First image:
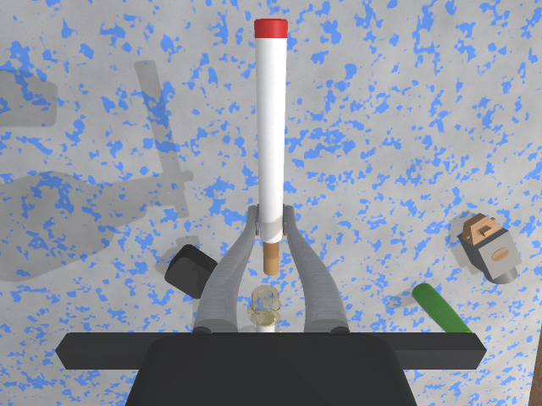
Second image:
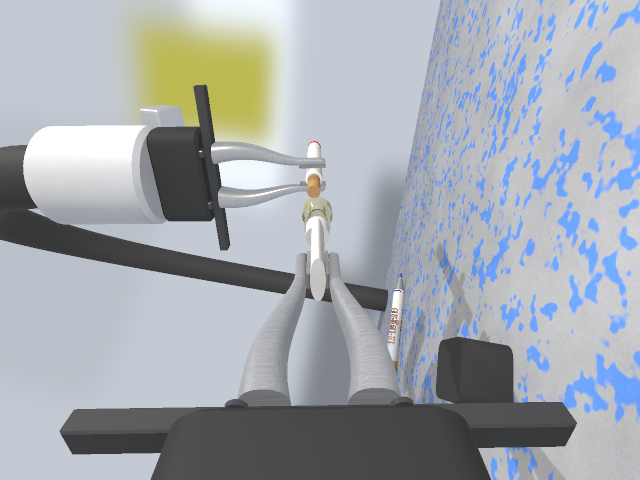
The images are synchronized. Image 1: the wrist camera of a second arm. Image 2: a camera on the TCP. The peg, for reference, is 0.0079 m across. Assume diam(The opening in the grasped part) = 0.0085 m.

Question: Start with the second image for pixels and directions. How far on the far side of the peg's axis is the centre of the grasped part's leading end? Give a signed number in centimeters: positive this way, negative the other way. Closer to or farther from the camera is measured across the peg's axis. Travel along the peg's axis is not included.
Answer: +0.31

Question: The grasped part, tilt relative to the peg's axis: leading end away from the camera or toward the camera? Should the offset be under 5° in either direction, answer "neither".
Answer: neither

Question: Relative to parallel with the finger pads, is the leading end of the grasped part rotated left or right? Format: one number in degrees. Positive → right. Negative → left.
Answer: +0.1
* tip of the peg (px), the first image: [271, 270]
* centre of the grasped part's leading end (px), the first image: [265, 294]
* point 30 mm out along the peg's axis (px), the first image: [271, 309]
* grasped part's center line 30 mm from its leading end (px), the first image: [265, 329]
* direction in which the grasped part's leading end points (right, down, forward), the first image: [0.00, -0.87, -0.50]
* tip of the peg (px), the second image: [313, 191]
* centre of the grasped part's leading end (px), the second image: [317, 210]
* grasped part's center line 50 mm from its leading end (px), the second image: [317, 259]
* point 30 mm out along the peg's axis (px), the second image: [313, 212]
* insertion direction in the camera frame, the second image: [-0.01, -0.47, 0.88]
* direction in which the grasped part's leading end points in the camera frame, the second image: [-0.01, -0.47, 0.88]
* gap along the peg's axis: 2.00 cm
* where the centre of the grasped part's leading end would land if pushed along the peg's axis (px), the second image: [317, 196]
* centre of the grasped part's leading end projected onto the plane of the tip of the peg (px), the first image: [265, 268]
